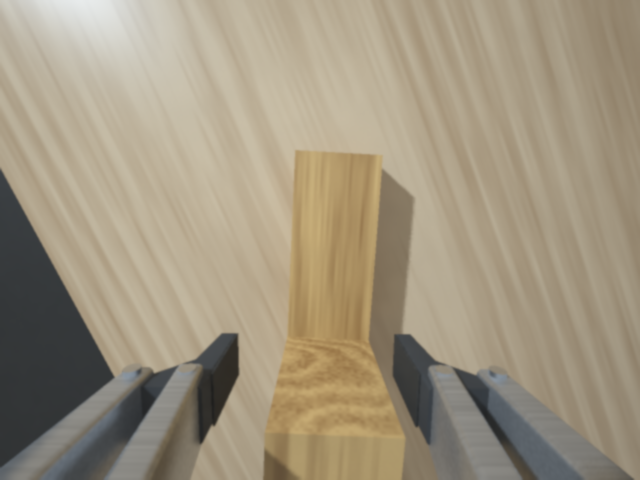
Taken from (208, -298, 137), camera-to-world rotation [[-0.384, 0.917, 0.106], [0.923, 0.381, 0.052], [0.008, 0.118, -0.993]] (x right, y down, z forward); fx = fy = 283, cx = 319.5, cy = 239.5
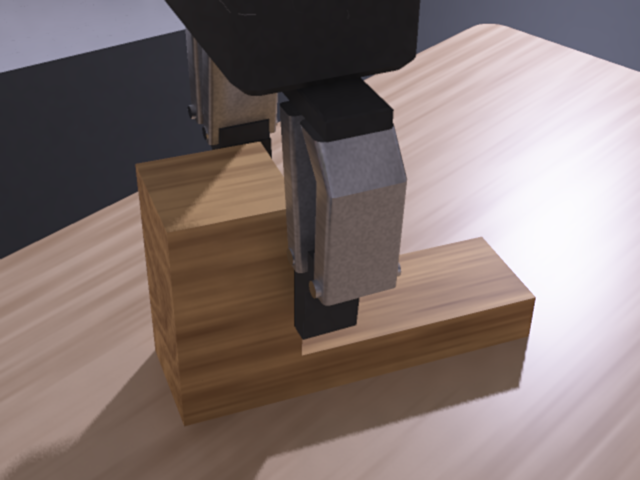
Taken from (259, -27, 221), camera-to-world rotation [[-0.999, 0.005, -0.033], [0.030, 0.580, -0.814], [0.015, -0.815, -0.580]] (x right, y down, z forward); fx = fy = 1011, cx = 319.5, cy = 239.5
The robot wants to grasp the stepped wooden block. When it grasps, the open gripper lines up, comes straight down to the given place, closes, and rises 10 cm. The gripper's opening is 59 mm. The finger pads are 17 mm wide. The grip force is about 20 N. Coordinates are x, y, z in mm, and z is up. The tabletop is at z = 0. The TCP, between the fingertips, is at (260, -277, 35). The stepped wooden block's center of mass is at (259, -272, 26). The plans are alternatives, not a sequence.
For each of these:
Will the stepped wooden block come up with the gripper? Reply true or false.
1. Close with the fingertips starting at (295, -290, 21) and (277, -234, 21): true
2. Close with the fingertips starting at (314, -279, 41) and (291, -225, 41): false
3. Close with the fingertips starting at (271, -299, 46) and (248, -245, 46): true
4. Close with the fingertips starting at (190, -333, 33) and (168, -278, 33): false
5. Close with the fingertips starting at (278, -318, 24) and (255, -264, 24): false
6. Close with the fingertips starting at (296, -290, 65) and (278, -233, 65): true
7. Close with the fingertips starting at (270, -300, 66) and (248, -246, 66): true
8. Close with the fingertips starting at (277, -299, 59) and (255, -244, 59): true
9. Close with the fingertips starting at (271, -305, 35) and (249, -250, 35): true
